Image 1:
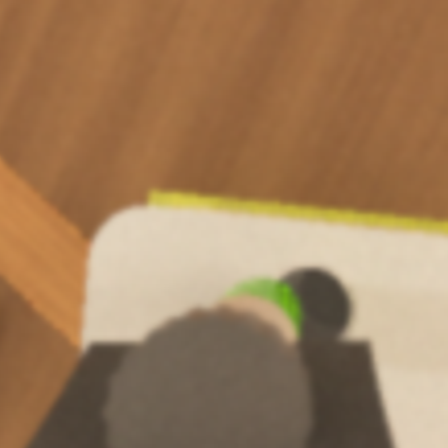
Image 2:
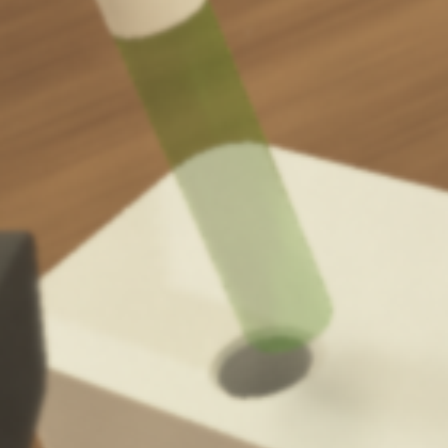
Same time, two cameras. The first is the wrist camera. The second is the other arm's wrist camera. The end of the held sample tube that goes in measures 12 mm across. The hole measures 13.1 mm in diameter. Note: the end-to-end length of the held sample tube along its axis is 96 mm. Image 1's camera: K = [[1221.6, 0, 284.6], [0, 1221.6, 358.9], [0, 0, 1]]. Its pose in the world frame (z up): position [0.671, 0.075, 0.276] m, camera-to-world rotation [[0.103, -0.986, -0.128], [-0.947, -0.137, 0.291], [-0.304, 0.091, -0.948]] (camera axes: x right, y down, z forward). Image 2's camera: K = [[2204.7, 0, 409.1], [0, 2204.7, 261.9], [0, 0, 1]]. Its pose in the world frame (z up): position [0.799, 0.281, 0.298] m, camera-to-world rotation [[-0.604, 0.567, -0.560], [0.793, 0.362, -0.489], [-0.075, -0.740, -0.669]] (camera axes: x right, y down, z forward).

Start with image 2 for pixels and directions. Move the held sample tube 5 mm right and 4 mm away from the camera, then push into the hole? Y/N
No. That move goes the wrong way. Swing the held sample tube's tail end 4 deg right and 4 deg toward the camera, pivoting on its tip. Shift the held sample tube 5 mm left and 4 mm away from the camera. Then slide it straight in.
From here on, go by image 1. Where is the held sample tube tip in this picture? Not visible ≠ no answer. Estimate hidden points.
(261, 316)
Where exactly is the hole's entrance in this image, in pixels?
(308, 309)
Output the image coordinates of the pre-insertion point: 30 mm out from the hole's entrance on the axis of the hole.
(283, 326)
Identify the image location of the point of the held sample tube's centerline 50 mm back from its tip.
(242, 351)
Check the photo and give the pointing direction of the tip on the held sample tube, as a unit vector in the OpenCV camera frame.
[0.02, -0.11, 0.99]
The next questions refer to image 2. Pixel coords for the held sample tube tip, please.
(291, 326)
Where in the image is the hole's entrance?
(263, 361)
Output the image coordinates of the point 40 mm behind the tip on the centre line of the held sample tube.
(179, 63)
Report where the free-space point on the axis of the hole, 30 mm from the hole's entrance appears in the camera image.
(201, 176)
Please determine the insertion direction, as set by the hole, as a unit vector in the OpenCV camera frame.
[0.22, 0.79, 0.57]
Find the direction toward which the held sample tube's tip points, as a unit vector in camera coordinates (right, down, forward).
[0.31, 0.80, 0.51]
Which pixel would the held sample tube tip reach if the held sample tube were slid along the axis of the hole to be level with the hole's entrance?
(304, 368)
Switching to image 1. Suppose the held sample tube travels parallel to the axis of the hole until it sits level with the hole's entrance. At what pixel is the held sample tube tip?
(267, 312)
